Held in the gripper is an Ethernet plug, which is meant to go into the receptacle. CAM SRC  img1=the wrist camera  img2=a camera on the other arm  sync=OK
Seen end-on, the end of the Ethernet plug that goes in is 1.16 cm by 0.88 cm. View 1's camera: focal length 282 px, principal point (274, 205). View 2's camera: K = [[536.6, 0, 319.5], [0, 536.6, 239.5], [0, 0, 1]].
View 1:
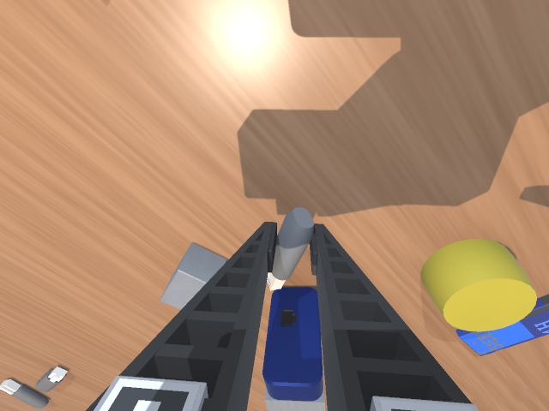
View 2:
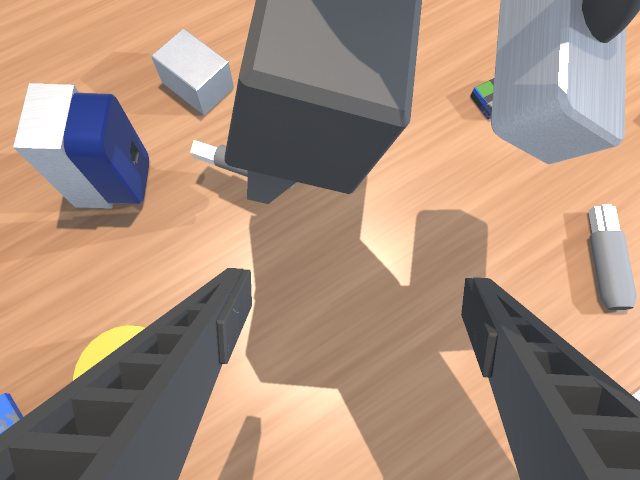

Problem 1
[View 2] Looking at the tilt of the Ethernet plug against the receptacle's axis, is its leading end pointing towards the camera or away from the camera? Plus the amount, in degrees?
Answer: 20 degrees away
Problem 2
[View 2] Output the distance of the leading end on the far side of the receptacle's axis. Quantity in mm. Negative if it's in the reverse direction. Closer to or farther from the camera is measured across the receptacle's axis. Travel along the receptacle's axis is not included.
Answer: +4.9
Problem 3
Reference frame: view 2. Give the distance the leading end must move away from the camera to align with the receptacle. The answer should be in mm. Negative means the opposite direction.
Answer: -4.9
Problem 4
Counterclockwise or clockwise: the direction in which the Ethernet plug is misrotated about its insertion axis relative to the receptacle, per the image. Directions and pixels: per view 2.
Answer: counterclockwise
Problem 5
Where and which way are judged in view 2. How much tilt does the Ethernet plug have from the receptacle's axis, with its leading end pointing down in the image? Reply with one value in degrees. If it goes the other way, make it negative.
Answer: -15
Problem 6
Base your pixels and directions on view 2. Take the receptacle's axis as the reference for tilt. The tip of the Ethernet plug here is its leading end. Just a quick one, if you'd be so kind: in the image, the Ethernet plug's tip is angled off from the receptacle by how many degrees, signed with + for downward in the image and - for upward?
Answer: -15°
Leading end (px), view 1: (272, 280)
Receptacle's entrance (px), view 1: (286, 318)
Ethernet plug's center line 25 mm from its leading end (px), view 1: (284, 256)
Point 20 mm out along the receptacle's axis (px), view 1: (283, 297)
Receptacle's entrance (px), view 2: (134, 152)
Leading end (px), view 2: (197, 147)
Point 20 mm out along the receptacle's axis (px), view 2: (173, 153)
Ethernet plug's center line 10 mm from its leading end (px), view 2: (213, 153)
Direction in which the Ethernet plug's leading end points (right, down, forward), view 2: [-0.90, -0.34, 0.27]
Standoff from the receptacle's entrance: 31.1 mm
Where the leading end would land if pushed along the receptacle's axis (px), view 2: (137, 145)
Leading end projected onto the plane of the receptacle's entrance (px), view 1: (278, 314)
